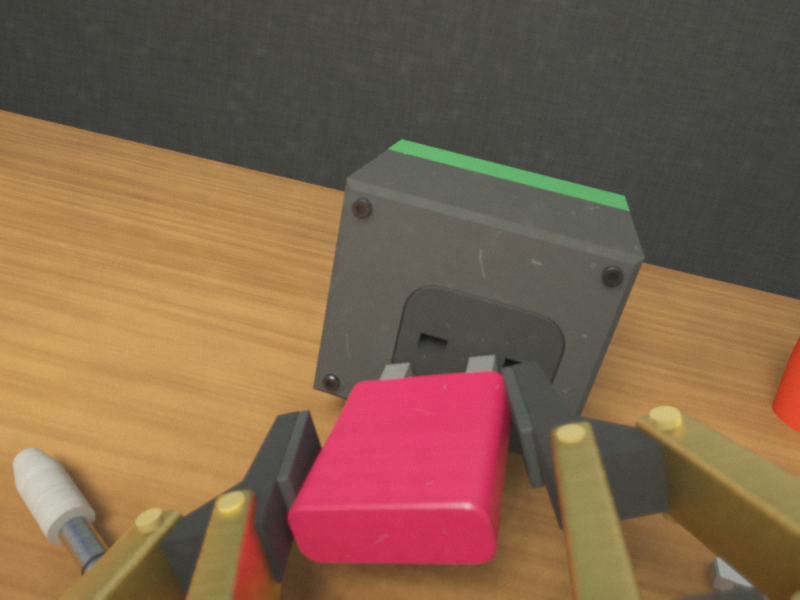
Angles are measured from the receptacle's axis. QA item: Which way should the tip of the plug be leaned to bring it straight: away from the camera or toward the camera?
The tip should be leaned 2° away from the camera.

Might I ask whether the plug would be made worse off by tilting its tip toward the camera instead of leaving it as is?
Yes

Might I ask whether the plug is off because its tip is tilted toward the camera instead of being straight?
Yes

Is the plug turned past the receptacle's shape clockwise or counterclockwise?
counterclockwise

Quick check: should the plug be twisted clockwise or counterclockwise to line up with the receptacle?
clockwise

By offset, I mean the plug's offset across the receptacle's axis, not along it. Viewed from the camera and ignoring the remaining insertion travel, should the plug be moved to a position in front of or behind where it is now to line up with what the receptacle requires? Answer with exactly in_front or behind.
in_front

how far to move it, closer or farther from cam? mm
closer, 4.7 mm

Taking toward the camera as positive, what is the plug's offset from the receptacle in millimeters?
-4.7 mm

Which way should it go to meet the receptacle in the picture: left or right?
Right

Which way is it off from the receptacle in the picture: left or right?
Left

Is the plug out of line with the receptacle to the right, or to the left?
left
